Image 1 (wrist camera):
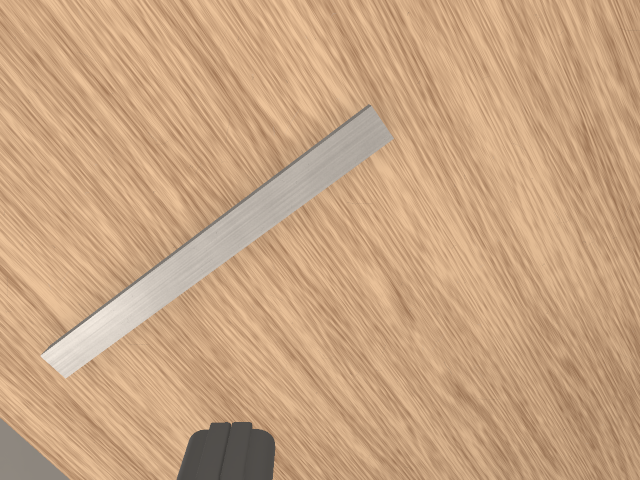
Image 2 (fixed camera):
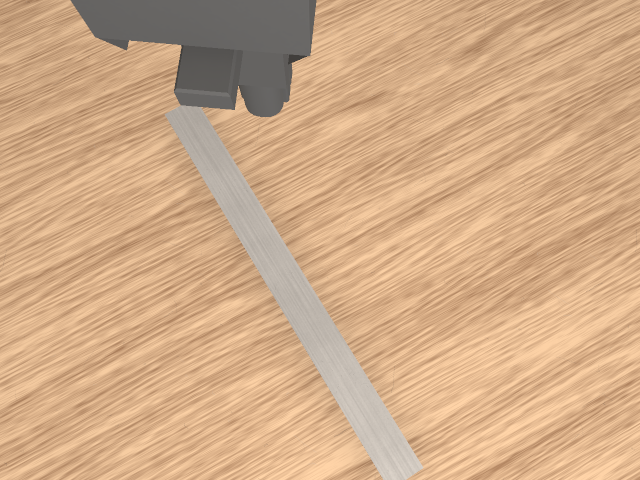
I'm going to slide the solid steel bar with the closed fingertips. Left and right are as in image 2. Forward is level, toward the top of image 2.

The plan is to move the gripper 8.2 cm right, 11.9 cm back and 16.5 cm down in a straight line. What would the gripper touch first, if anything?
The table
